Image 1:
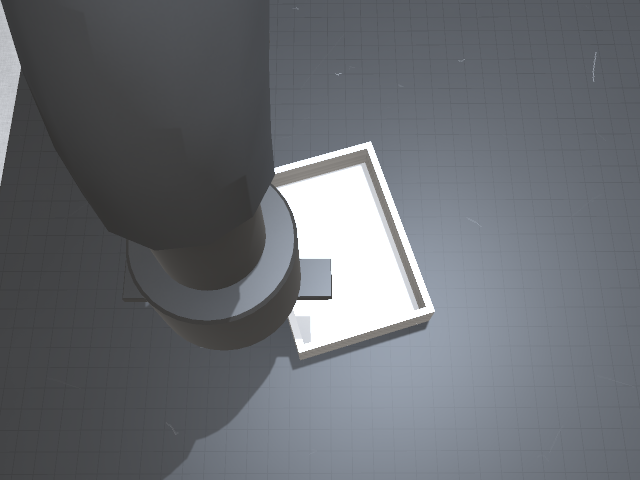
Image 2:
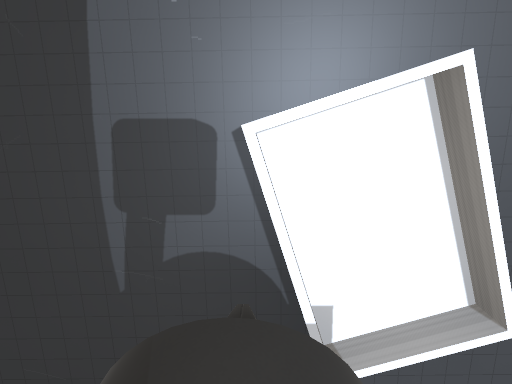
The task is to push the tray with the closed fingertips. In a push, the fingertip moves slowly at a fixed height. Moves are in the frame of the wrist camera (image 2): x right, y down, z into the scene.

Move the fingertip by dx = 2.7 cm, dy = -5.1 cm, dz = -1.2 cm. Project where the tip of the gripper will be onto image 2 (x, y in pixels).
(307, 194)

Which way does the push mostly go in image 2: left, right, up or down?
up

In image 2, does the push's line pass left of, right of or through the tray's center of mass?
Left of it

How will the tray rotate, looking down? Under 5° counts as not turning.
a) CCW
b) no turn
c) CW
c
